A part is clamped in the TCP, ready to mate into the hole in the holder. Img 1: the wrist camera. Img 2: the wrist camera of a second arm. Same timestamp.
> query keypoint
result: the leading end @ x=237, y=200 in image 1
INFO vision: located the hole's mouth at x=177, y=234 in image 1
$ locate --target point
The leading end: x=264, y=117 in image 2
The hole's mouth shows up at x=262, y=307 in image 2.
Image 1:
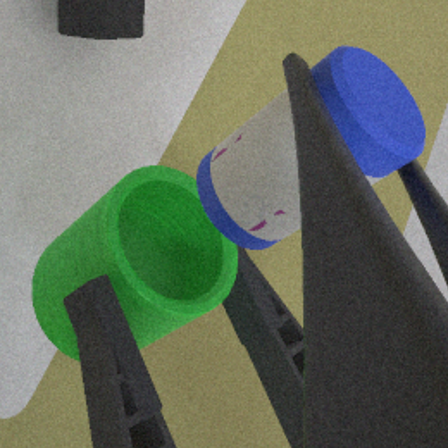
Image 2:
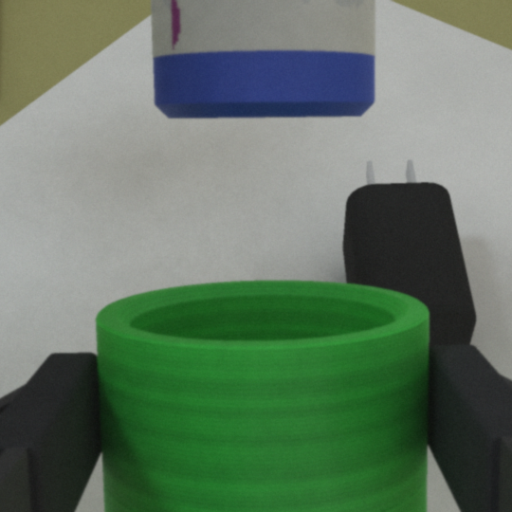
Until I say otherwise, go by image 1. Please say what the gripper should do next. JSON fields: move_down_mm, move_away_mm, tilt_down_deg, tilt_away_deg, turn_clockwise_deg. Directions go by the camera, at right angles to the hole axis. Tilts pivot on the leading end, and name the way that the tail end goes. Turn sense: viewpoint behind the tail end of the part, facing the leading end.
{"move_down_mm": -2.2, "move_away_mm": -0.4, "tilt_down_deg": 0, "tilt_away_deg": 0, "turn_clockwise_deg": 0}
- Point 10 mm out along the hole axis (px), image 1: x=194, y=222
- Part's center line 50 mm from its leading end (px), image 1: x=360, y=112
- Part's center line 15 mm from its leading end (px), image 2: x=263, y=15
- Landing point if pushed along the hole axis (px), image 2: x=268, y=309
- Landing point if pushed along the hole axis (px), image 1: x=181, y=239

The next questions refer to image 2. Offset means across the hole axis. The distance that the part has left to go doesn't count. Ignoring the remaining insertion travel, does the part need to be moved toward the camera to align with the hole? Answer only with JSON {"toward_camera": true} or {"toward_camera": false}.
{"toward_camera": false}

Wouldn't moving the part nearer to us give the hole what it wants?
No

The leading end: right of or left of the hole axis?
Right
